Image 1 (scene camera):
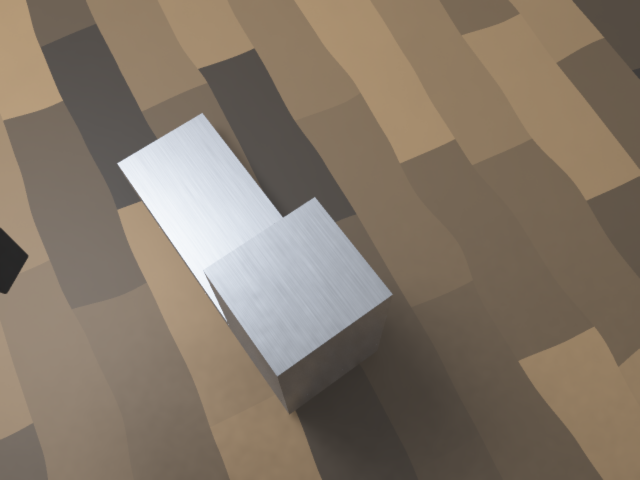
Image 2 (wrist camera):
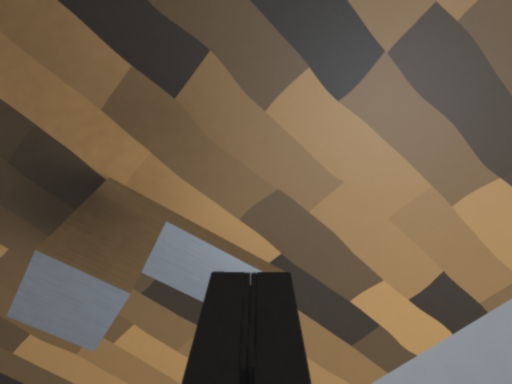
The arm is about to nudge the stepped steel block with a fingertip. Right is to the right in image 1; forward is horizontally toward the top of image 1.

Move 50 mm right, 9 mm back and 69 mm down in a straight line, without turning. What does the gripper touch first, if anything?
The stepped steel block
